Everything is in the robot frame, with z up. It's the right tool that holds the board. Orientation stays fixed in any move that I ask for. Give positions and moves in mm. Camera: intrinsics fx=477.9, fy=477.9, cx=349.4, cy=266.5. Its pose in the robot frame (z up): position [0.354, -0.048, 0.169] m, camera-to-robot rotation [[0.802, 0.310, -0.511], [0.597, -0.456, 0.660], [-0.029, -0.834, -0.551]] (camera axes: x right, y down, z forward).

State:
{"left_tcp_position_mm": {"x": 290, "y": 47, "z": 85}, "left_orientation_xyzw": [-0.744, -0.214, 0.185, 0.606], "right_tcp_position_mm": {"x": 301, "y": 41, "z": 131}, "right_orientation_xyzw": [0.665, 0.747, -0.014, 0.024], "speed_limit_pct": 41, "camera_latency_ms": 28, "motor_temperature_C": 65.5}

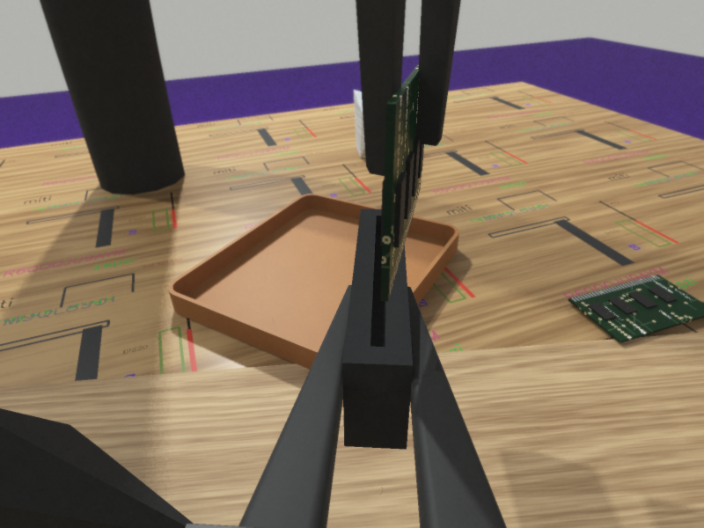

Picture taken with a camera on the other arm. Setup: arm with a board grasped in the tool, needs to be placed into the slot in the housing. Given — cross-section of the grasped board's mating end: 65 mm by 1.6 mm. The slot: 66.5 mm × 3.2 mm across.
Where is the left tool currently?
{"x": 290, "y": 47, "z": 85}
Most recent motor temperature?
65.5 C
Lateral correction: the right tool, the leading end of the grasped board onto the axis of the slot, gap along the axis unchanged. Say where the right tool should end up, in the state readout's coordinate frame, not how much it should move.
{"x": 296, "y": 38, "z": 131}
